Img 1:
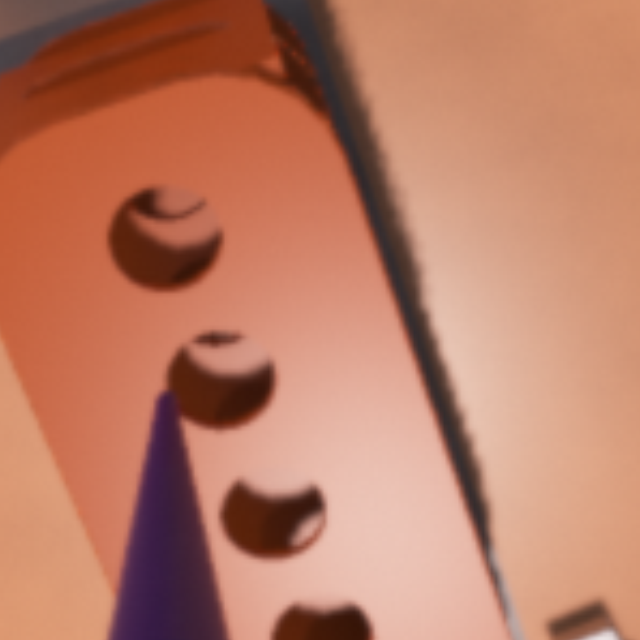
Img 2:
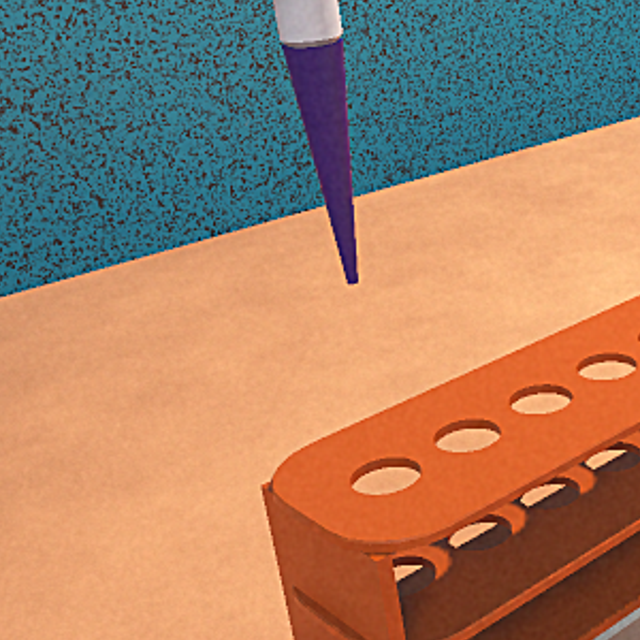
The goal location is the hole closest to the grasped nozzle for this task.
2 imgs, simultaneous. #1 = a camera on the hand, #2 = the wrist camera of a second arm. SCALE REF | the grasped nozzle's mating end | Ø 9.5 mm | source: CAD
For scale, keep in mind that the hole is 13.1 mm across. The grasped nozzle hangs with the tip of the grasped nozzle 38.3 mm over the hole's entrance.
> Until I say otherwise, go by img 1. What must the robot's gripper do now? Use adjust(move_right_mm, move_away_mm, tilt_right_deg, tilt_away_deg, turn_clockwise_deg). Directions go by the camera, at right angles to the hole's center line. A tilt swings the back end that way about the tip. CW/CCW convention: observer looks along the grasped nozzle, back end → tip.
adjust(0.0, 0.2, 0, 0, 0)
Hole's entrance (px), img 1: [165, 239]
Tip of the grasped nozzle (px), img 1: [166, 399]
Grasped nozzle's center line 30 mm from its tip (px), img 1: [168, 605]
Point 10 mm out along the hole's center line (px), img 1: [165, 274]
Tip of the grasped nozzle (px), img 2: [352, 282]
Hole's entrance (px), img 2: [385, 475]
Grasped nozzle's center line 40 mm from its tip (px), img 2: [313, 46]
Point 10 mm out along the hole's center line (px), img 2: [377, 427]
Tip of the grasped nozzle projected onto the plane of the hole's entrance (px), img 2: [384, 475]
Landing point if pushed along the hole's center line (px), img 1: [165, 238]
